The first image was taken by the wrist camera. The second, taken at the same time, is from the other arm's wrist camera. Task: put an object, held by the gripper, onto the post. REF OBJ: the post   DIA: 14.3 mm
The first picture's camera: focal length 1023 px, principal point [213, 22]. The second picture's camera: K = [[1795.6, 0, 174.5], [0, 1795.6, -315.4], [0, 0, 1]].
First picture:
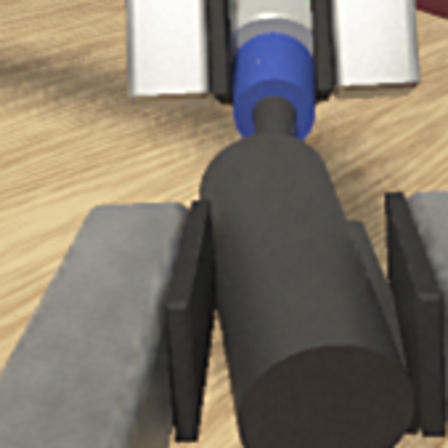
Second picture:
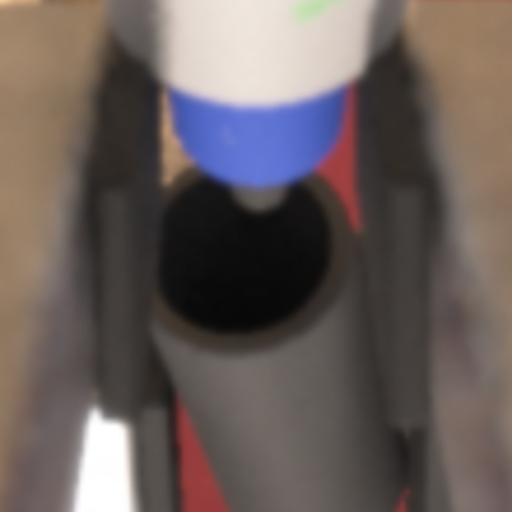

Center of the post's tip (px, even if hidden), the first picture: [275, 150]
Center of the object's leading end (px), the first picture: [264, 189]
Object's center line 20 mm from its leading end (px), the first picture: [289, 282]
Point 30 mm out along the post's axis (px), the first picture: [277, 281]
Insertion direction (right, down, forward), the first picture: [0.04, -0.41, 0.91]
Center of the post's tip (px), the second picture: [259, 184]
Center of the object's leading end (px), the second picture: [240, 247]
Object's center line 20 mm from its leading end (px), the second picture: [278, 361]
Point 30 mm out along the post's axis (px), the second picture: [262, 368]
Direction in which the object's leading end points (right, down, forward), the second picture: [-0.19, -0.72, -0.67]
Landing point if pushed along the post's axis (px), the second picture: [238, 181]
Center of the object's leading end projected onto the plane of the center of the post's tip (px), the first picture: [264, 152]
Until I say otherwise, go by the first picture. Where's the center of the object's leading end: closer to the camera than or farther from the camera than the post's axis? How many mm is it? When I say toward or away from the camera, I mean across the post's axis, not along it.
0 mm
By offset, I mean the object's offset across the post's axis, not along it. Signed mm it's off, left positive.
2 mm
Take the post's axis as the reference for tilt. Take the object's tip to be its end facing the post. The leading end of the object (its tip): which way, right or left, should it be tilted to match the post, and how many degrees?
Right, 9°
